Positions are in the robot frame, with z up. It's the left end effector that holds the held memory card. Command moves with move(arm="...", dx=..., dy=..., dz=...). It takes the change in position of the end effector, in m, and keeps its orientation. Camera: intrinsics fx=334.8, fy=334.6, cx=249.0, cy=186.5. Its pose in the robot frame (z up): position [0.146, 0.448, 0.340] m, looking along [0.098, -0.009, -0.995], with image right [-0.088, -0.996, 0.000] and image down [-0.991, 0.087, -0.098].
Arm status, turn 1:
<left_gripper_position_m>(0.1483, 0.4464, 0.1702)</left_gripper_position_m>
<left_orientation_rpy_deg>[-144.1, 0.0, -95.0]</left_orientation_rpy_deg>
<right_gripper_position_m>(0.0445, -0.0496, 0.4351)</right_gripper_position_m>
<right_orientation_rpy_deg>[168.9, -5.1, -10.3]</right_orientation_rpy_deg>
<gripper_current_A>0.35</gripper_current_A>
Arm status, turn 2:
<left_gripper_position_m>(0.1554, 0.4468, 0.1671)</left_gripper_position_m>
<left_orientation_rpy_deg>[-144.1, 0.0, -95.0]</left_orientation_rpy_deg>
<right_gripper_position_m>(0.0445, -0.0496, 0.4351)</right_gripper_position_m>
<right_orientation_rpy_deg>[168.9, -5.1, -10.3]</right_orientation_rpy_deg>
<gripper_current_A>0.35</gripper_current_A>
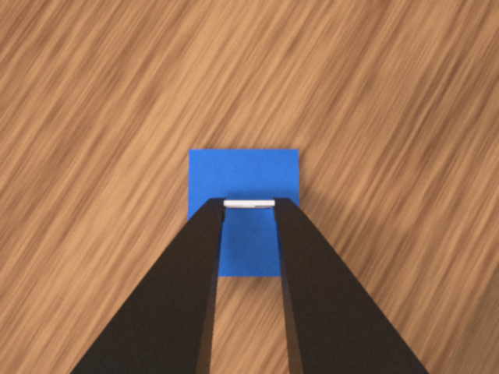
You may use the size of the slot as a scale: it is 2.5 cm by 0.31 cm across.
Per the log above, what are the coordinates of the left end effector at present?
(0.1554, 0.4468, 0.1671)
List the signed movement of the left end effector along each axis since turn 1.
(0.0071, 0.0004, -0.0031)
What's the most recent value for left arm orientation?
[-144.1, 0.0, -95.0]
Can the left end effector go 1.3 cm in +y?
move(arm="left", dx=0.0000, dy=0.0130, dz=0.0000)
